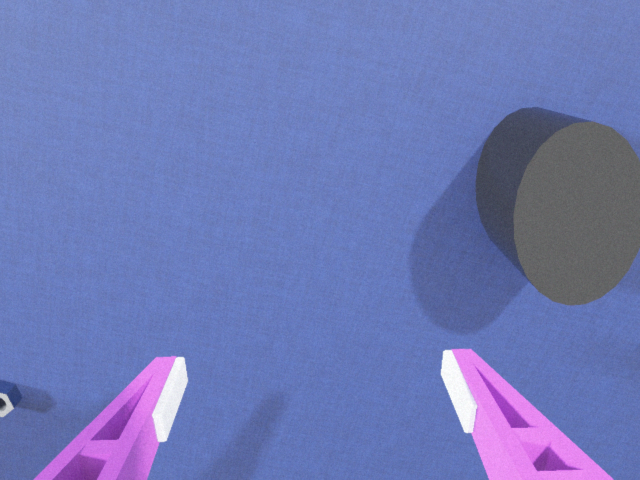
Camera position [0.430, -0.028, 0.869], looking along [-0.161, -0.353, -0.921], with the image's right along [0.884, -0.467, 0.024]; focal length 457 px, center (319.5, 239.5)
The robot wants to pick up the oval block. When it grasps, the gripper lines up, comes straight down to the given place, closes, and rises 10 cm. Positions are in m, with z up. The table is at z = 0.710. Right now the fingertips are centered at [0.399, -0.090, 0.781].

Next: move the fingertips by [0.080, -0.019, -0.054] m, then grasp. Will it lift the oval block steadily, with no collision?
Yes.
